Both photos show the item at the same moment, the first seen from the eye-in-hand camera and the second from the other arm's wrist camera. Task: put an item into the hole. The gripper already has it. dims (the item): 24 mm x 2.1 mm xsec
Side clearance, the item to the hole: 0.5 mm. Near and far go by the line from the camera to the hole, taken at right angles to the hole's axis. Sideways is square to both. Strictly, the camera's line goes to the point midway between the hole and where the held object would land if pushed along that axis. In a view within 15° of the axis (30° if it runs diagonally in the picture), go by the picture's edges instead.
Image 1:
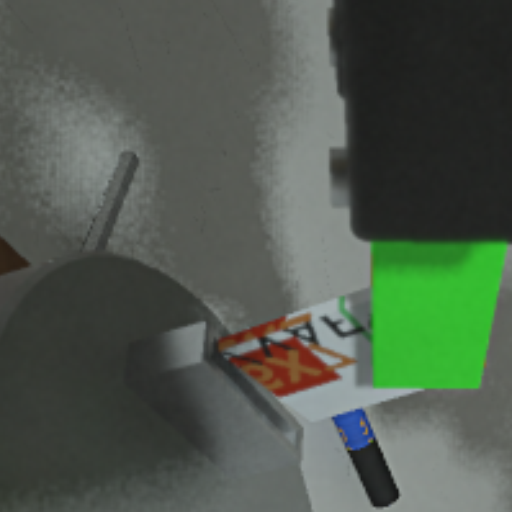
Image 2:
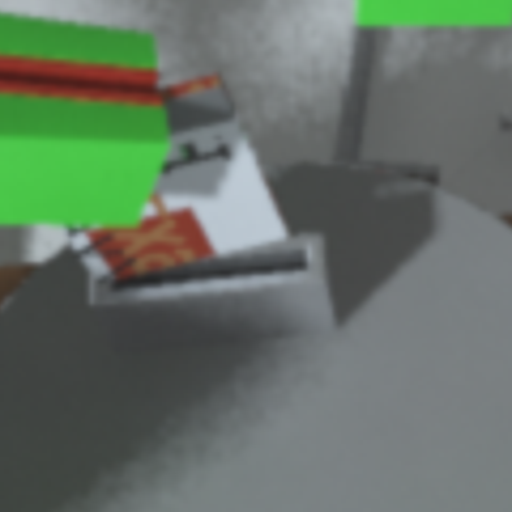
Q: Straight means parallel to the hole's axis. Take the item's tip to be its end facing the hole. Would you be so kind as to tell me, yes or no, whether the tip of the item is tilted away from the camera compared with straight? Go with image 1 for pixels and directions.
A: Yes
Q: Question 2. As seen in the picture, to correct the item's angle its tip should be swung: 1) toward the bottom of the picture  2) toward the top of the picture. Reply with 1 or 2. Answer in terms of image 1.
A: 2
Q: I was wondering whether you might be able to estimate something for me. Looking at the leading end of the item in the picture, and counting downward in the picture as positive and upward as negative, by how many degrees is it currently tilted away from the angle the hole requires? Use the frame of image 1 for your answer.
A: +3.0°
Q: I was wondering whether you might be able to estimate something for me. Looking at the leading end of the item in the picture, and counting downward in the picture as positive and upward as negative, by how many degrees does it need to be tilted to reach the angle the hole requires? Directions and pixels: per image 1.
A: -3.0°
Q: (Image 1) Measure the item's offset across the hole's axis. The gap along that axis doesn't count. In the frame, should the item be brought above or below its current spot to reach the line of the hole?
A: Below
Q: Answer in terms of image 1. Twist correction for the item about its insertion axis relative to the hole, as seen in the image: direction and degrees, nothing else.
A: clockwise 5.9°
